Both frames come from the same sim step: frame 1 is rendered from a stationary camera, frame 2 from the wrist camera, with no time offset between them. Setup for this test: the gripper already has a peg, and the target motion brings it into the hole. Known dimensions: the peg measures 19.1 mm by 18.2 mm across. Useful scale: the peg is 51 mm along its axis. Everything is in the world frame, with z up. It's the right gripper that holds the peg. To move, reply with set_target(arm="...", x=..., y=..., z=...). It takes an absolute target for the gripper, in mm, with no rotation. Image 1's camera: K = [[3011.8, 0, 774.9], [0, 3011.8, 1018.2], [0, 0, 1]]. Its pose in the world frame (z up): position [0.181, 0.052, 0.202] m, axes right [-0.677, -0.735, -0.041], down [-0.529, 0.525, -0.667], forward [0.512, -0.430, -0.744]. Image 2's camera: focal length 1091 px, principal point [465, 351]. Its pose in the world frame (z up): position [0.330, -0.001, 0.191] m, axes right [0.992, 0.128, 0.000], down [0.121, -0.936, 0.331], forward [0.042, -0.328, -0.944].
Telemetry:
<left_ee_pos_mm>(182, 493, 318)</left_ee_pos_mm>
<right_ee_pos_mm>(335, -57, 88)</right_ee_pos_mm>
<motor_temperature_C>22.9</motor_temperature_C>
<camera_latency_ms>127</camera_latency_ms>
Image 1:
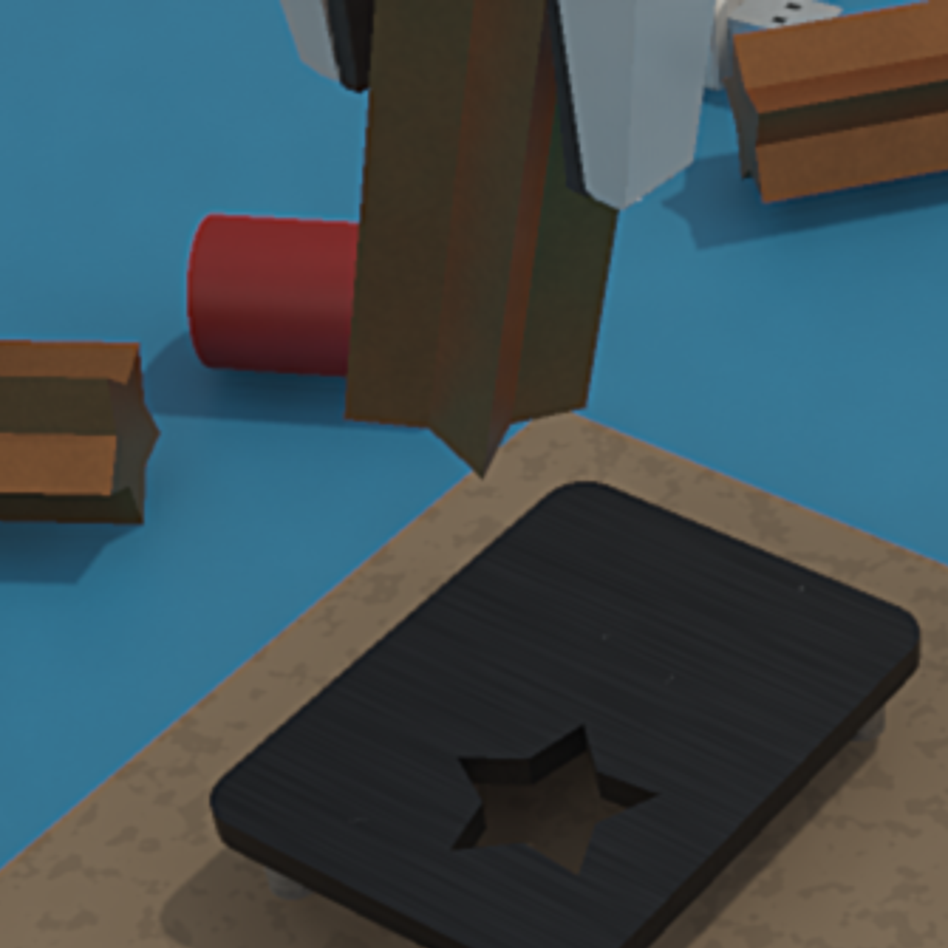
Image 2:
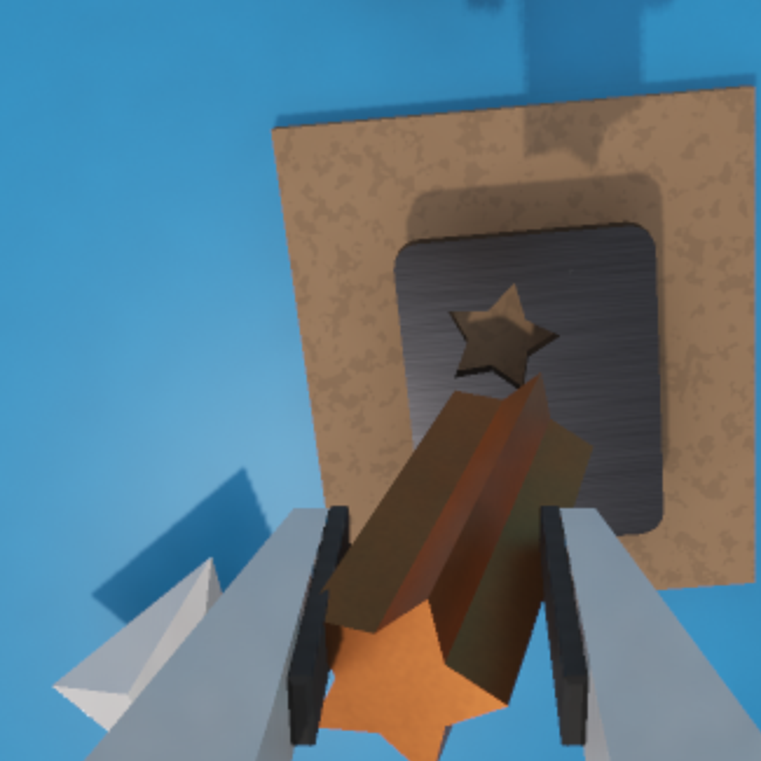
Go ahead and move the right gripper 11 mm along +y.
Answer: set_target(arm="right", x=335, y=-46, z=88)
